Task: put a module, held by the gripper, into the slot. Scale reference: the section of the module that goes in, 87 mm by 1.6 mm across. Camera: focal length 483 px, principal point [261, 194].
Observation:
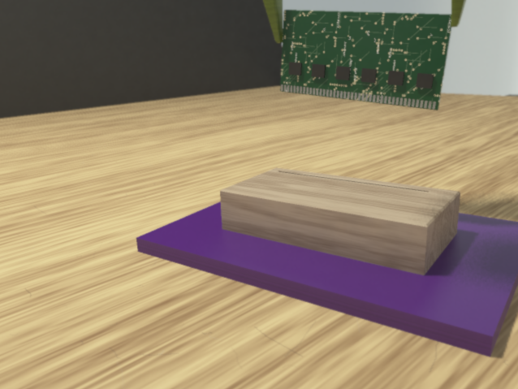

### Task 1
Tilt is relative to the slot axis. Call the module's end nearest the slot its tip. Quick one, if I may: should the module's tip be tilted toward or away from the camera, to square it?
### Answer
Toward

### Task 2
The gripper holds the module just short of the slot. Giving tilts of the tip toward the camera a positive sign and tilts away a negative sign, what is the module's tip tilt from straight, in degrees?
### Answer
-2°

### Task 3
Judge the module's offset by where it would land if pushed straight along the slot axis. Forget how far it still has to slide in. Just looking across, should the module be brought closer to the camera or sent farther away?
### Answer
closer

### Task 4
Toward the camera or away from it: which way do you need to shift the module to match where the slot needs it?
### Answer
Toward

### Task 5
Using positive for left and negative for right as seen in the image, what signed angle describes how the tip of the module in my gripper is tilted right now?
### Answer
4°

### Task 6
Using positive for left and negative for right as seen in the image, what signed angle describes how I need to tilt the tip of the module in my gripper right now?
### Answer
-4°

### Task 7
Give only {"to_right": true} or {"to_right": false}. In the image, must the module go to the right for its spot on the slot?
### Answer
{"to_right": false}

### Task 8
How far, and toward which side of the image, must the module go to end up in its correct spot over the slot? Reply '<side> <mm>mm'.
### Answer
left 2.6mm
